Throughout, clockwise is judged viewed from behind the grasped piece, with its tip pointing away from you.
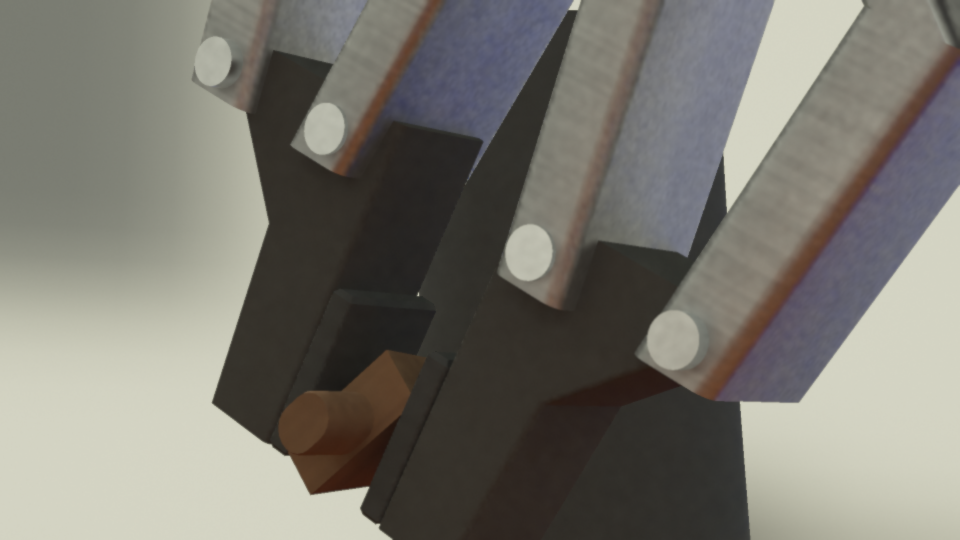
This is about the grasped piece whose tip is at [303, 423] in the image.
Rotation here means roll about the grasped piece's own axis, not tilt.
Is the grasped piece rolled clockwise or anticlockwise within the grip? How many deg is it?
Anticlockwise, 26 deg
